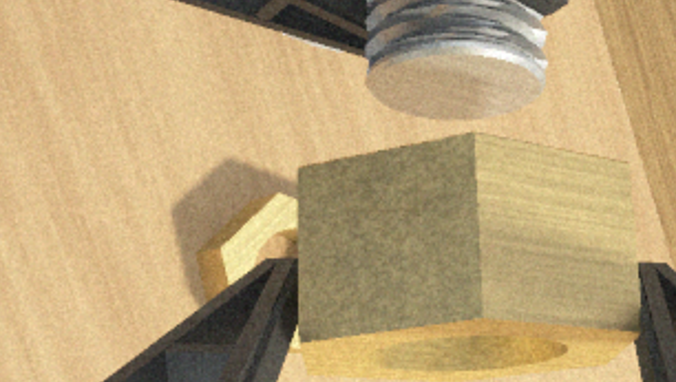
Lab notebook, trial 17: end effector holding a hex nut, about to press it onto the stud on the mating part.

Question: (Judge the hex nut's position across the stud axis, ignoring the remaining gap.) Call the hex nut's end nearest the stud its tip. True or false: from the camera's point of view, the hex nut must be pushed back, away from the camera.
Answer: True

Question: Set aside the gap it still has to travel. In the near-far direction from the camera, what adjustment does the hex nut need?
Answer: Move it farther from the camera.

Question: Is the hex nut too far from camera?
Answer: No

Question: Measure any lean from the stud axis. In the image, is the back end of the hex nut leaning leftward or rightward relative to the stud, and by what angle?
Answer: Rightward, 2°
